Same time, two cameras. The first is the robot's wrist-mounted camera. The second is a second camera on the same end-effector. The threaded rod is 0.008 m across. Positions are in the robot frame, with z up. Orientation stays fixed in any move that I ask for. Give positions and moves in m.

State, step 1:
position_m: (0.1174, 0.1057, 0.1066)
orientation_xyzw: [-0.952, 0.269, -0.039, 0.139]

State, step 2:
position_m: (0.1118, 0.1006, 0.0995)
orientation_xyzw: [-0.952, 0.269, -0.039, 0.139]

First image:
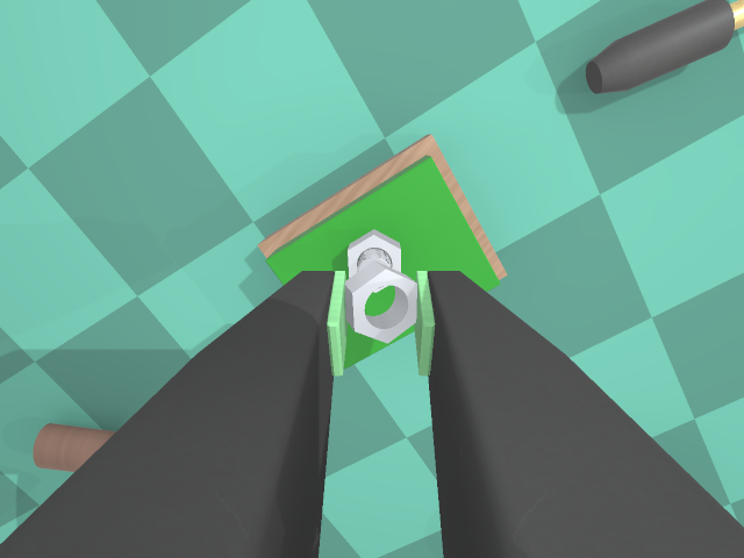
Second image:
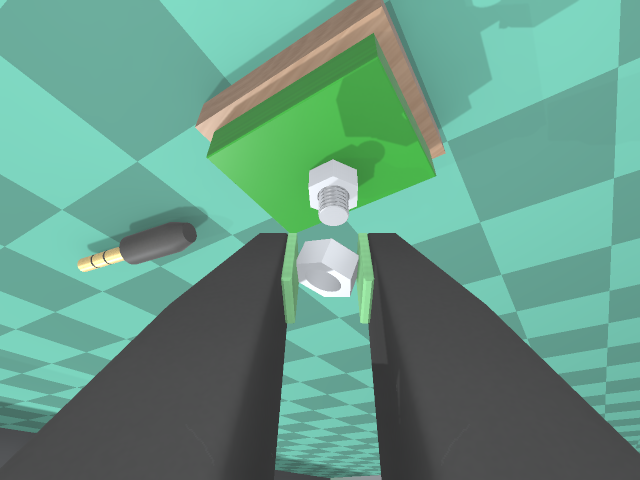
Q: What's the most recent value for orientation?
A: [-0.952, 0.269, -0.039, 0.139]
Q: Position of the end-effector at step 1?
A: (0.1174, 0.1057, 0.1066)
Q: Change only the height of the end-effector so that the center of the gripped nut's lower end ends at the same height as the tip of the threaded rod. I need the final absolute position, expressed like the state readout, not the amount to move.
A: (0.1118, 0.1006, 0.0865)
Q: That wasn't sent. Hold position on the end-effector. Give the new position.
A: (0.1118, 0.1006, 0.0995)
